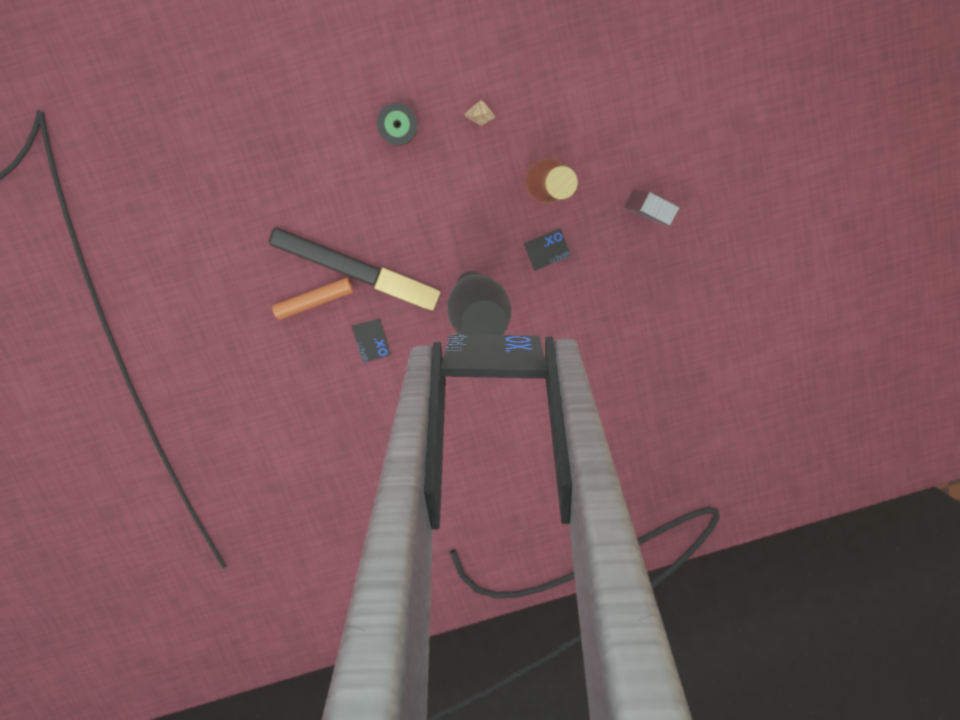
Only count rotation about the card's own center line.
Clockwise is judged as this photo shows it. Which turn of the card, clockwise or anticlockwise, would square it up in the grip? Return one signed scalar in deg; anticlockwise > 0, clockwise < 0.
4.2
